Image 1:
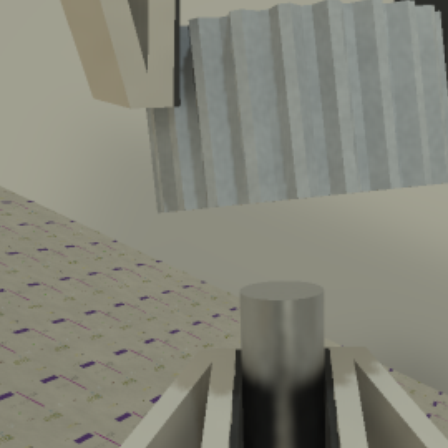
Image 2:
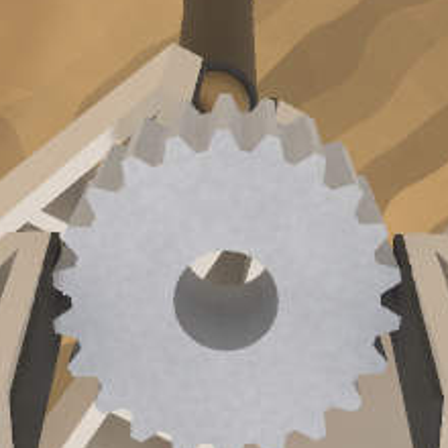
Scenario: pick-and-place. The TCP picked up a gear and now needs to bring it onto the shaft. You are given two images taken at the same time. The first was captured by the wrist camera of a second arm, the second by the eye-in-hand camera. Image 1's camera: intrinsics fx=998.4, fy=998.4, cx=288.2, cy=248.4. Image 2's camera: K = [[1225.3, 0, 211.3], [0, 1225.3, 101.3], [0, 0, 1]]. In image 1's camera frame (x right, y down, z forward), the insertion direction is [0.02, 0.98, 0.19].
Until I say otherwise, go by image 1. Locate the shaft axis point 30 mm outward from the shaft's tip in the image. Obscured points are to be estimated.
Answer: (277, 9)
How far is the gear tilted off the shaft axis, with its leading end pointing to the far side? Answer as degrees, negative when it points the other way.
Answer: -8
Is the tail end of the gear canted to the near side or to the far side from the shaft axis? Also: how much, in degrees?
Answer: Far side, 8 deg
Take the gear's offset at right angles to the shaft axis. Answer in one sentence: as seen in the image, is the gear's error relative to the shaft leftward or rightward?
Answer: Its error is rightward.
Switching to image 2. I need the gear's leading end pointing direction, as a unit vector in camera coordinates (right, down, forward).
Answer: [0.02, -0.19, 0.98]
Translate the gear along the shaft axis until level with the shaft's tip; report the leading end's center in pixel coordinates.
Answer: (228, 201)
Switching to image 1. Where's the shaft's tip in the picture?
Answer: (281, 290)
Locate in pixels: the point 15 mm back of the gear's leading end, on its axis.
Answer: (292, 56)
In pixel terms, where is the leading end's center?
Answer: (306, 197)
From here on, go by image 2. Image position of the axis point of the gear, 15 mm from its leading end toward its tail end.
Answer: (226, 291)
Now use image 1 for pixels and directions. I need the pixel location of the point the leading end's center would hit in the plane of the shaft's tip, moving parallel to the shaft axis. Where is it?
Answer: (307, 292)
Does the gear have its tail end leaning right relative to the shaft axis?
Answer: No
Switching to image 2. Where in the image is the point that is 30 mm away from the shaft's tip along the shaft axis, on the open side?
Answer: (206, 318)
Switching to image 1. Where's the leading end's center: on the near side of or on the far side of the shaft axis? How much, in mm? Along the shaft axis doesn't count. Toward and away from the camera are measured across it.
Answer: Near side, 1.1 mm
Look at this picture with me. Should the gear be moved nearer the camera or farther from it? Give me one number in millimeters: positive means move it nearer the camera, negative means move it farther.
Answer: -1.1 mm
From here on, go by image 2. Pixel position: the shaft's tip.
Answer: (211, 181)
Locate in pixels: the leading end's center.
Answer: (227, 243)
